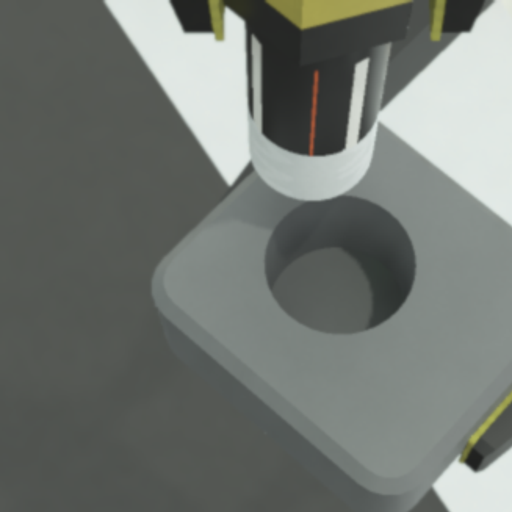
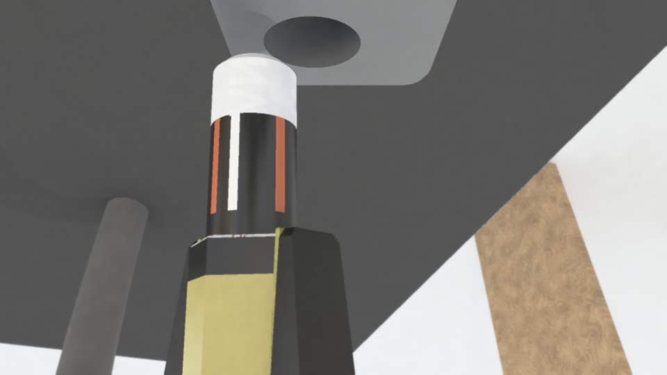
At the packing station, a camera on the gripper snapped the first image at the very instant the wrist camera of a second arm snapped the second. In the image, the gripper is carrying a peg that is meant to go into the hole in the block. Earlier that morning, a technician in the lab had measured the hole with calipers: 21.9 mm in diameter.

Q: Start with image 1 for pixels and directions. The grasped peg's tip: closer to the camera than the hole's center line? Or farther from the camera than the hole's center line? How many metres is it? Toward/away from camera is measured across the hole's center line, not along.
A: farther, 0.0122 m
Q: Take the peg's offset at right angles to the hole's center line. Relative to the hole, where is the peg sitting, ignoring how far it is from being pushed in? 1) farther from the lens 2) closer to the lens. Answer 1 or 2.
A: 1
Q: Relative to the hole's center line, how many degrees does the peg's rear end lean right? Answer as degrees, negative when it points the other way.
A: 2
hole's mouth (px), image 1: [340, 263]
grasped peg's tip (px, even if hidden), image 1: [310, 151]
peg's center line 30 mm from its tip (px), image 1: [319, 16]
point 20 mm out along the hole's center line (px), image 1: [344, 197]
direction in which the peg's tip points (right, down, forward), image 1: [-0.06, 0.29, 0.96]
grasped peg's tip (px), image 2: [255, 69]
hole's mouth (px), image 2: [312, 44]
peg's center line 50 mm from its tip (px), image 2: [250, 316]
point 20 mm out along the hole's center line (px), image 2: [311, 127]
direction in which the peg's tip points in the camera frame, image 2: [-0.02, -0.96, 0.27]
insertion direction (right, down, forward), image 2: [0.00, -0.97, 0.26]
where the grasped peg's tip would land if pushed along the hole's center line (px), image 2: [257, 28]
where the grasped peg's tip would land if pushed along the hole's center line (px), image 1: [310, 185]
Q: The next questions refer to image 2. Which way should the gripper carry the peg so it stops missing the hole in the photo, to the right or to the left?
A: It should carry it to the right.
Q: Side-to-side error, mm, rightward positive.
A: -12.1 mm
